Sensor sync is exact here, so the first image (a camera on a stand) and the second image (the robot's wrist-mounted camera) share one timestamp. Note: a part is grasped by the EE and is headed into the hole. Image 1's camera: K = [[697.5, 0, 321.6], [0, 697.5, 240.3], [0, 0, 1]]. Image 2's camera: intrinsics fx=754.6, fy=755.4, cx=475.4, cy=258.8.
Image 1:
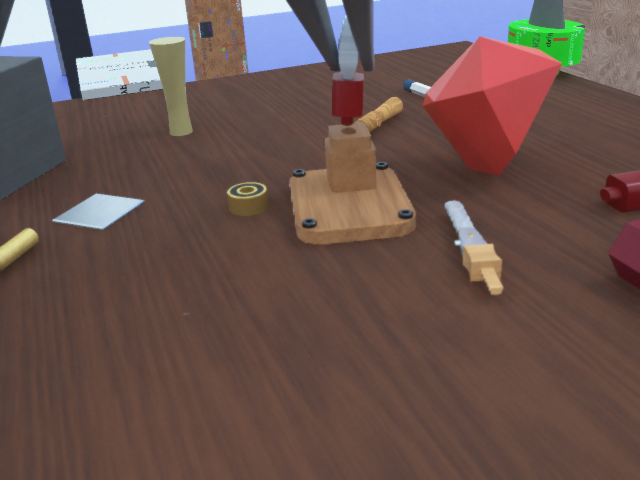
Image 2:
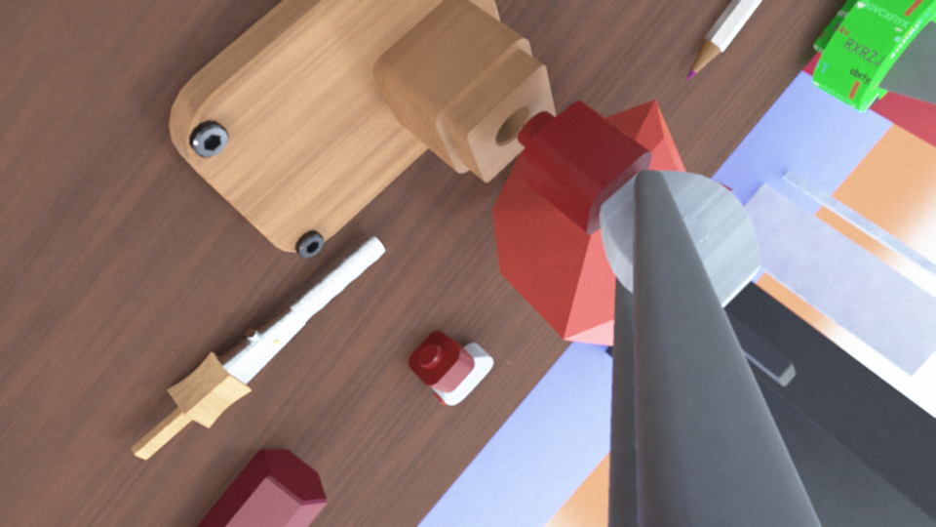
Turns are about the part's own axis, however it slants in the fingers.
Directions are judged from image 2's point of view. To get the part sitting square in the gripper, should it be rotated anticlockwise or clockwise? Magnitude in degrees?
10° clockwise
